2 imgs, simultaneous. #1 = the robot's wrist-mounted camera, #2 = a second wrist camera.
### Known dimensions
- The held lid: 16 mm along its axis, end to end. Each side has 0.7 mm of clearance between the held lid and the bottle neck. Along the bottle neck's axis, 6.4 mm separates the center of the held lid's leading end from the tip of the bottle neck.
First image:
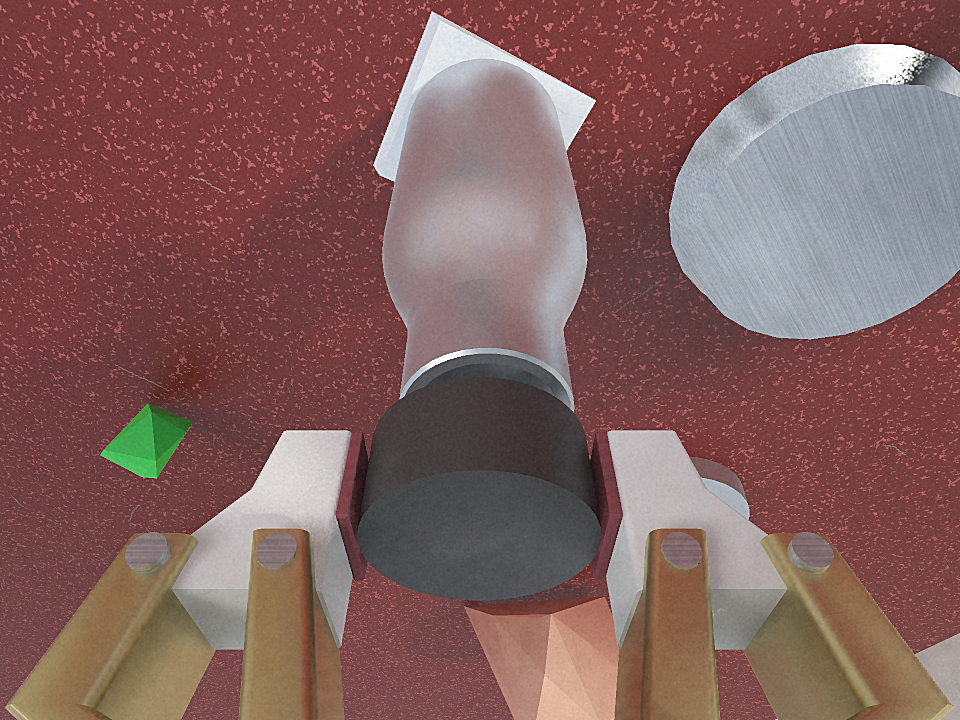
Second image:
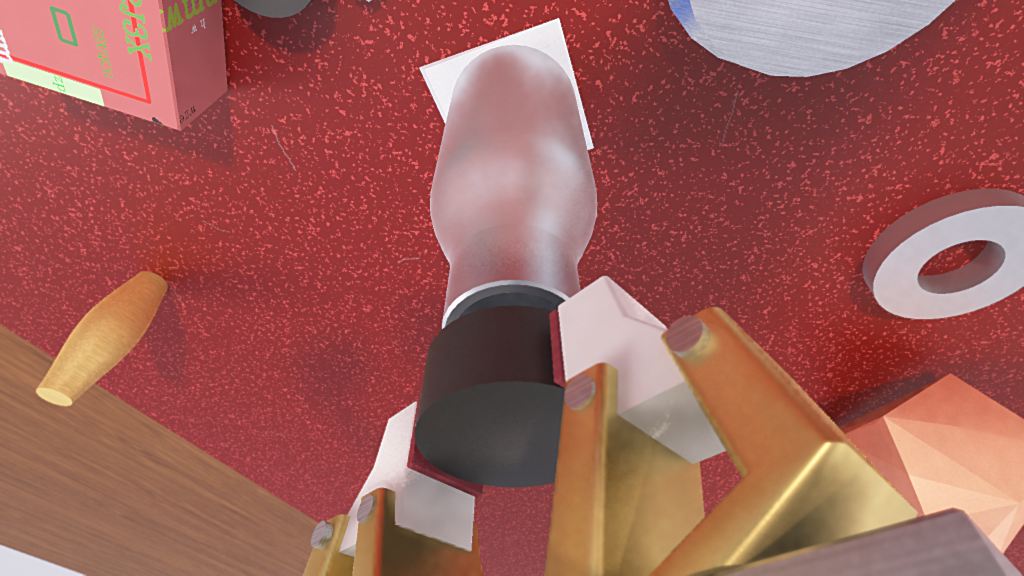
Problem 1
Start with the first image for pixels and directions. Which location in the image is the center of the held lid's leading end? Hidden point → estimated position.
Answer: (479, 451)
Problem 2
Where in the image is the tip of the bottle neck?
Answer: (486, 415)
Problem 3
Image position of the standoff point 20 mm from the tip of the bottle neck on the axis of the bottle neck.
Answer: (487, 523)
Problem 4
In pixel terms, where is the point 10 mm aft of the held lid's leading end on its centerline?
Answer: (479, 505)
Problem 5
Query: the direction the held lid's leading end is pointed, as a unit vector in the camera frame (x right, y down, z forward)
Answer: [0.00, -0.68, 0.73]
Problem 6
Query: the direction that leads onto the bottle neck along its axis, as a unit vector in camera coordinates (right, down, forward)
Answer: [0.00, -0.68, 0.73]
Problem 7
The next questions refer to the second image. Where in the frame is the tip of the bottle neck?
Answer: (513, 335)
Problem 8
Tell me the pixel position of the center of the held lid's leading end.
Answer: (513, 366)
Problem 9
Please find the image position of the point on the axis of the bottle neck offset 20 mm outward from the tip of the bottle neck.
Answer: (513, 423)
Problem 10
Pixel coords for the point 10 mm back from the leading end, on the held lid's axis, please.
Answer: (513, 410)
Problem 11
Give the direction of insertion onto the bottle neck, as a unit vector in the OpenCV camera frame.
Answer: [0.00, -0.68, 0.73]
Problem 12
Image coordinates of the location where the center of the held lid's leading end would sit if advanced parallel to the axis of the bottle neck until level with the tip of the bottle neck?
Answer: (513, 340)
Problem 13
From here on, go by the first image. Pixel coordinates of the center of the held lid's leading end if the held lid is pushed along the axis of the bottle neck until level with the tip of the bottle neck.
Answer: (479, 420)
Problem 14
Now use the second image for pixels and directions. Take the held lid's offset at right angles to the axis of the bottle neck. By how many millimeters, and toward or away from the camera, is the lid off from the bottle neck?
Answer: 2 mm away from the camera.
